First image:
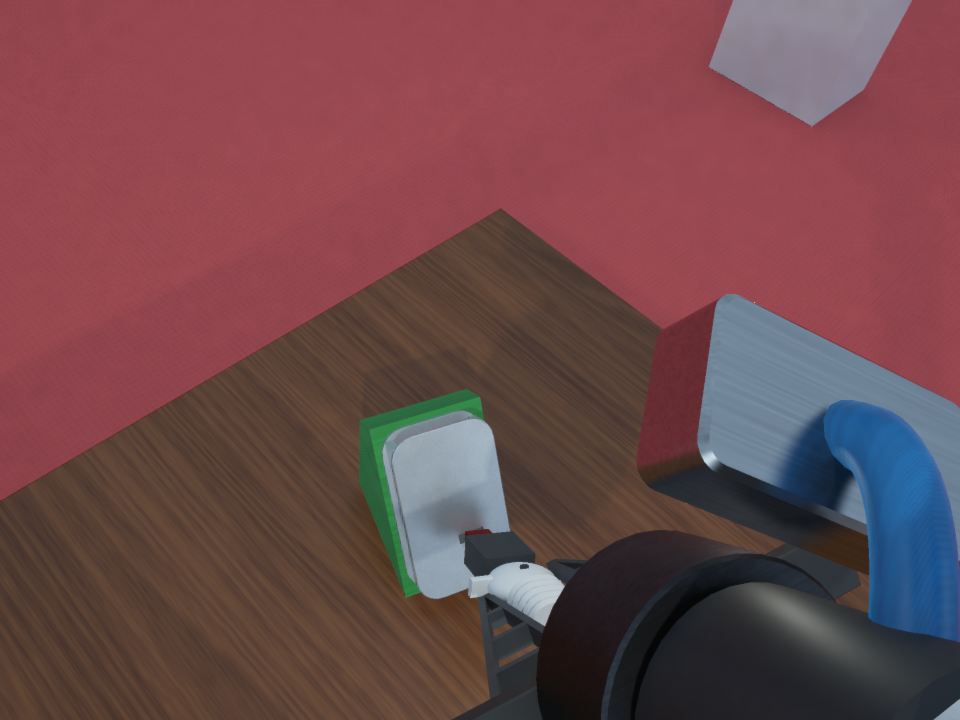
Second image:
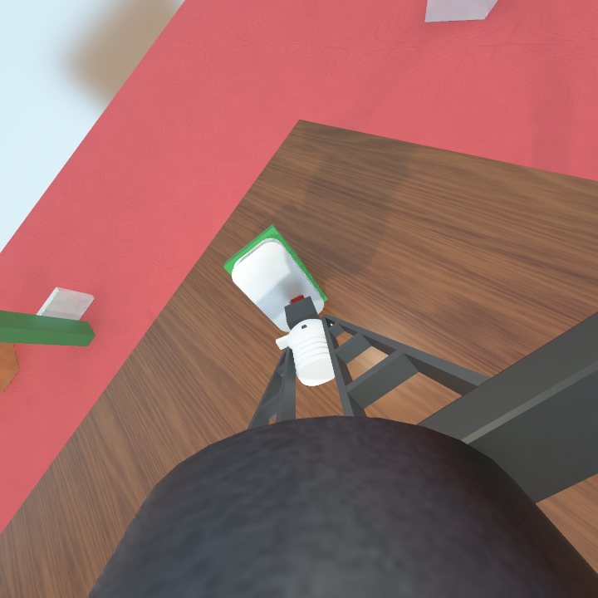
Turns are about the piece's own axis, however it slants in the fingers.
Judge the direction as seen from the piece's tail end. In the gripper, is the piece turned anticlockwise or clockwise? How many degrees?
19° clockwise
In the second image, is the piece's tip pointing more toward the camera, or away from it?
away
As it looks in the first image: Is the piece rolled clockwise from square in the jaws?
yes
